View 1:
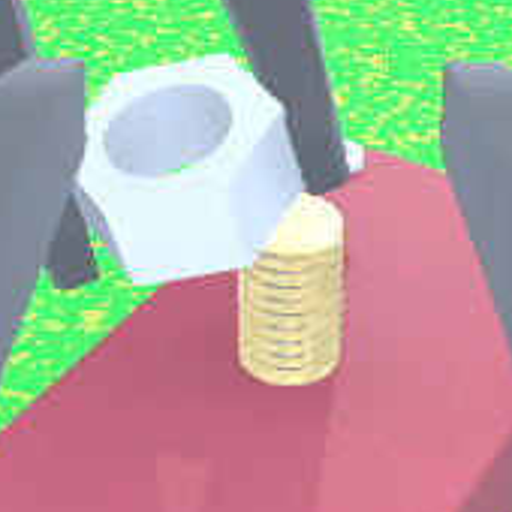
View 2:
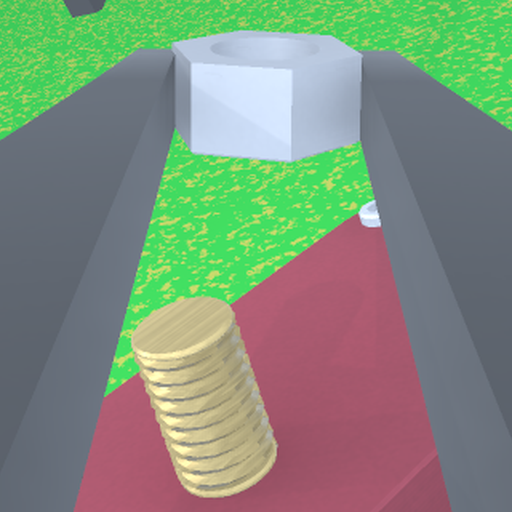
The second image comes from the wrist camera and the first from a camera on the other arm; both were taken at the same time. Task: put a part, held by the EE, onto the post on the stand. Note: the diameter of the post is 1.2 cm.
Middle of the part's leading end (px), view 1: (196, 205)
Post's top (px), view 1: (290, 220)
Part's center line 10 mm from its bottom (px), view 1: (167, 130)
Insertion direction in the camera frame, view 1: [0.00, 0.85, 0.53]
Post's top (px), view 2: (180, 324)
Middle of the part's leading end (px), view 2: (264, 135)
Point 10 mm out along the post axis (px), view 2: (153, 244)
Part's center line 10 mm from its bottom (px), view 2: (265, 50)
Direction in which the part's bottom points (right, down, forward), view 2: [-0.01, 0.97, 0.24]
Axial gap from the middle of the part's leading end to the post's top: 13.5 mm
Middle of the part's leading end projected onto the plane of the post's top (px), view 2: (295, 237)
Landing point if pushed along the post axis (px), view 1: (198, 316)

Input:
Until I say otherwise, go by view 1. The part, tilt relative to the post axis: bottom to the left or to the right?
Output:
Right

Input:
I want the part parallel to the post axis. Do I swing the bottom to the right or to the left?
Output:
Left

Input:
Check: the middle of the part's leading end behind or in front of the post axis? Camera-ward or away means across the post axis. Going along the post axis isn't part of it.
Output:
In front

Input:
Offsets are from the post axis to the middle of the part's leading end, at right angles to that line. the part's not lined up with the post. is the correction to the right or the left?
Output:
to the right

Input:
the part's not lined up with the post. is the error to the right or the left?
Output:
to the left

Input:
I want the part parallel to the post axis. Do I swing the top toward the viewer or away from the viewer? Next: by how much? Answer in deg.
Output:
Away, 9.5 degrees

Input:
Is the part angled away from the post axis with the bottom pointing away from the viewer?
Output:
Yes

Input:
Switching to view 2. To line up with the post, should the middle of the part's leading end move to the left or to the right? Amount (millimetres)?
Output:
Left, 15.3 mm
